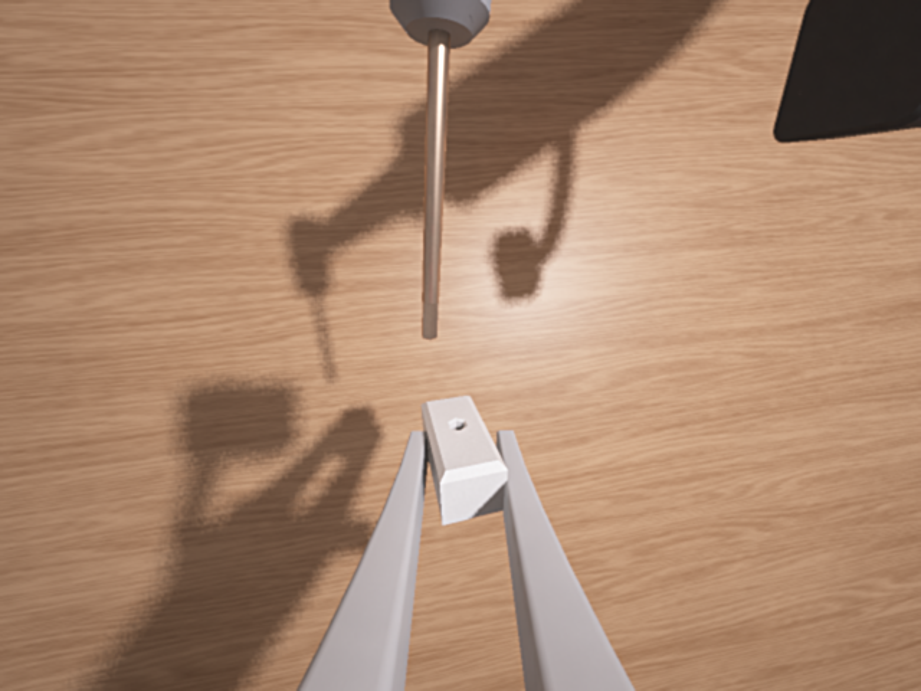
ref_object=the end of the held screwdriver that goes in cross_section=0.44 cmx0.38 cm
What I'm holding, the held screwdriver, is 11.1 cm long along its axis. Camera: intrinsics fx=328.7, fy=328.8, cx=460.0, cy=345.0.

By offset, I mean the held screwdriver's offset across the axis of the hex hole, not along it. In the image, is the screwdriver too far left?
Yes

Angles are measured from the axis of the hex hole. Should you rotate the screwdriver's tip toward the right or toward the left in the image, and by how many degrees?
Toward the right, 5.3°

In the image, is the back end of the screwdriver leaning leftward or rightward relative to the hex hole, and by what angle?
Rightward, 5.3°

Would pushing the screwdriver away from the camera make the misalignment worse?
Yes

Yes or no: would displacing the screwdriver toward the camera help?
Yes
